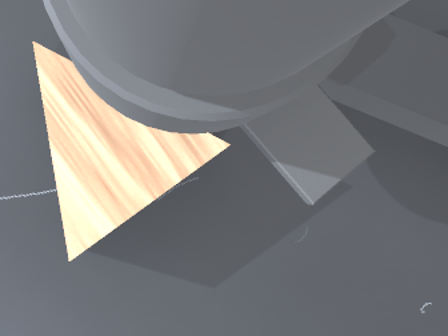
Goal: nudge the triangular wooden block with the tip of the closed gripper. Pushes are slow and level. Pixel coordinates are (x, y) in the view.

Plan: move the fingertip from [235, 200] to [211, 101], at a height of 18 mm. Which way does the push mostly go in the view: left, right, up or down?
up

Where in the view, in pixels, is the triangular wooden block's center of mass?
[112, 151]

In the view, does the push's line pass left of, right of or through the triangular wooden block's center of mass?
Right of it

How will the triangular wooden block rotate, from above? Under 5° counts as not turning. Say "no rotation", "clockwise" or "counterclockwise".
counterclockwise
